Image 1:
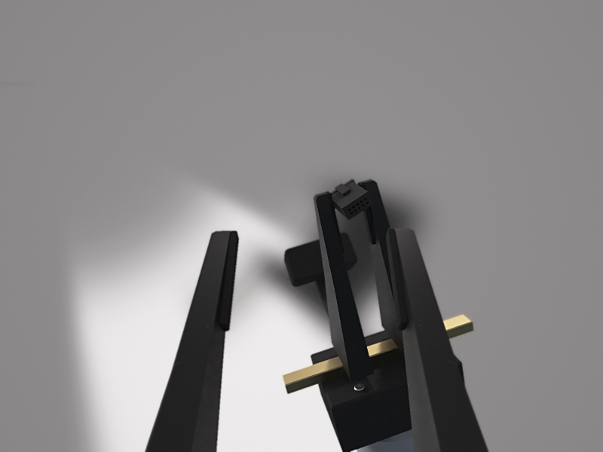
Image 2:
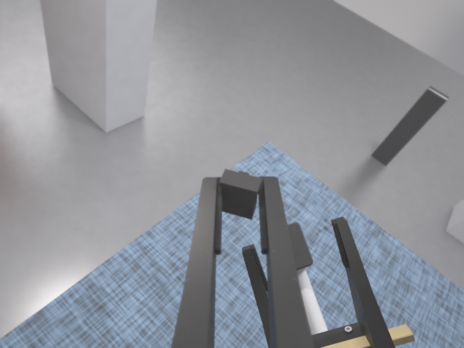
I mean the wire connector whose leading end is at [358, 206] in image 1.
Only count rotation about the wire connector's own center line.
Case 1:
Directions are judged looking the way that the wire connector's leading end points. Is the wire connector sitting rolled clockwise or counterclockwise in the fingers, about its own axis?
clockwise
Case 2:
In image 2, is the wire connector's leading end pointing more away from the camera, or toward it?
away
